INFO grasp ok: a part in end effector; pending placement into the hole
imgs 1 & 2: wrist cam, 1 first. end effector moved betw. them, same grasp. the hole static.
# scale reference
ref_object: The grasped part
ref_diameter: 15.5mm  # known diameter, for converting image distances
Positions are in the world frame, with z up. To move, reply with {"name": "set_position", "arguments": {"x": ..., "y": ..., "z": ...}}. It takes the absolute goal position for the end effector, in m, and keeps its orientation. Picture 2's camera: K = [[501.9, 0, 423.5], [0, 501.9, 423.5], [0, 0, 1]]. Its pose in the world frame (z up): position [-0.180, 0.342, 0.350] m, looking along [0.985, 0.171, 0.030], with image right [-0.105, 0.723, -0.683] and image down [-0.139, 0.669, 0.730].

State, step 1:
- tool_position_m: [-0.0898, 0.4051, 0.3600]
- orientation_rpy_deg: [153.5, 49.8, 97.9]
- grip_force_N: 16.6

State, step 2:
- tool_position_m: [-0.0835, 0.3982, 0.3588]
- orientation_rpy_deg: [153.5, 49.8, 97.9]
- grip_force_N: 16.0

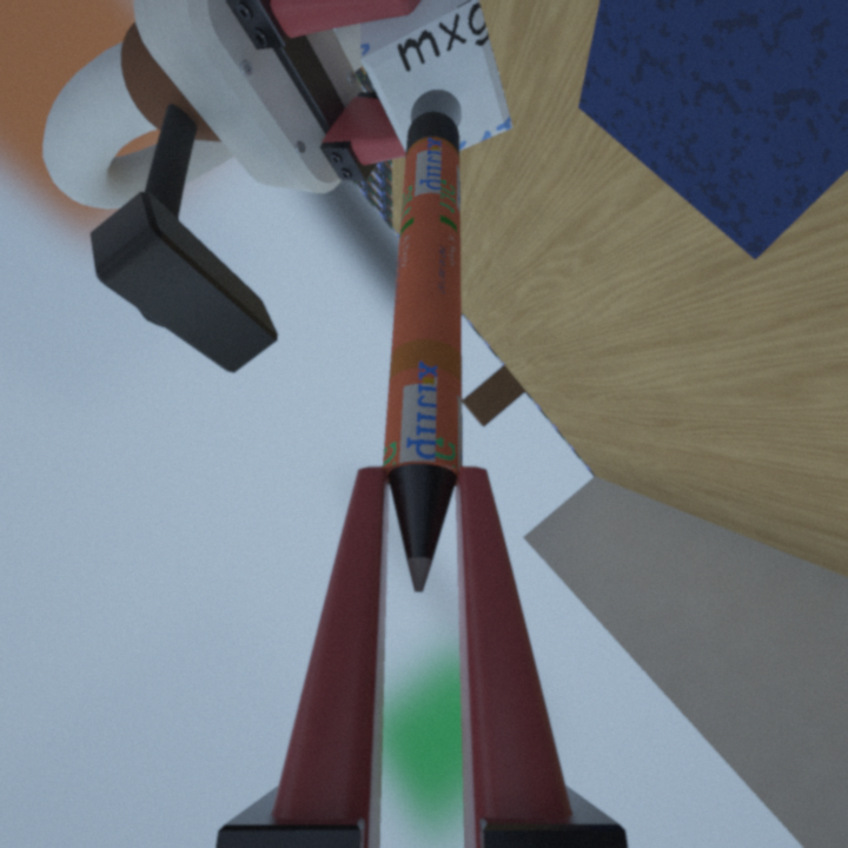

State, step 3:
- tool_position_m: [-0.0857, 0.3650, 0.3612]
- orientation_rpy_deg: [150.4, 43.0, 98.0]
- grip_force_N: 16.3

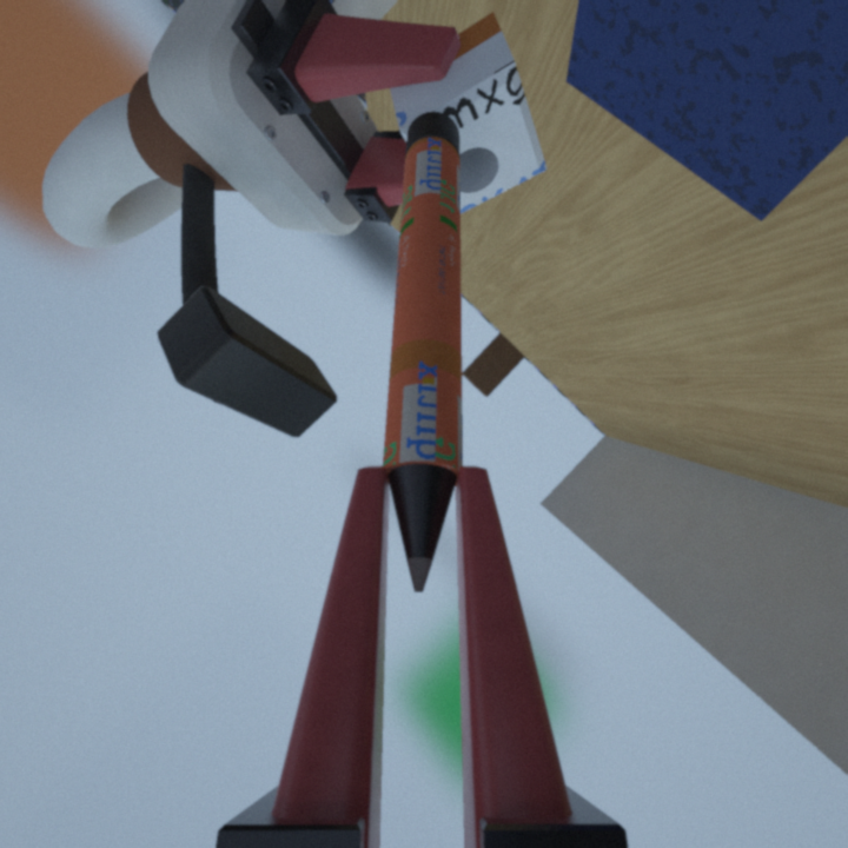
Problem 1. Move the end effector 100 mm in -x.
{"name": "set_position", "arguments": {"x": -0.1857, "y": 0.3650, "z": 0.3612}}
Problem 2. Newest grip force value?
16.3 N
